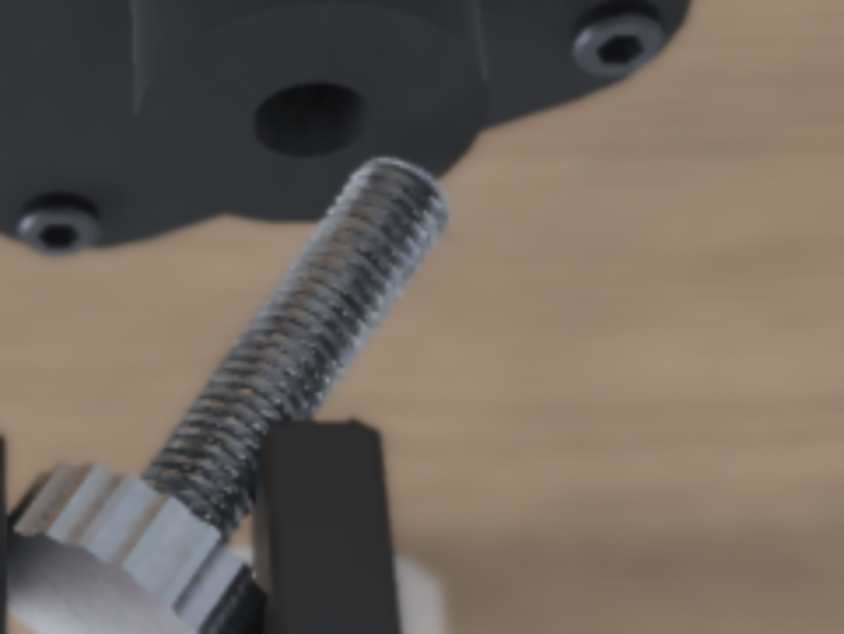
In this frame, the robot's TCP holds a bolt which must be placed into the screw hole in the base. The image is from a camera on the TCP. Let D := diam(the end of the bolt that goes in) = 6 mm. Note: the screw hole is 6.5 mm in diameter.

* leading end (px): (406, 193)
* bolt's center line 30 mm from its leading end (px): (119, 601)
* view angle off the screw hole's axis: 52°
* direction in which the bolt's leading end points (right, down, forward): [0.55, -0.76, 0.35]
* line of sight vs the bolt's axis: 55°
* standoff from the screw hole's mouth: 0.29 cm
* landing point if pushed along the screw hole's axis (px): (402, 151)
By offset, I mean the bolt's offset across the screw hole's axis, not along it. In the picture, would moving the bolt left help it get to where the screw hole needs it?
Yes
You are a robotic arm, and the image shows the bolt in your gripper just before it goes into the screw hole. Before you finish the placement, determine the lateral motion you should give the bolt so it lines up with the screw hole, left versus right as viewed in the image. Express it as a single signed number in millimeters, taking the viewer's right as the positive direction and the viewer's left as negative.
-4.8 mm
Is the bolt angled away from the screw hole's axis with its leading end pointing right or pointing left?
right
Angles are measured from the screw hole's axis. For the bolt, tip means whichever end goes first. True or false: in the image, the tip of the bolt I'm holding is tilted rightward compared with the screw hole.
True
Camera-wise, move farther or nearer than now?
Nearer
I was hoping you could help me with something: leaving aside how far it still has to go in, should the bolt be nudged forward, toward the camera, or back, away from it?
forward
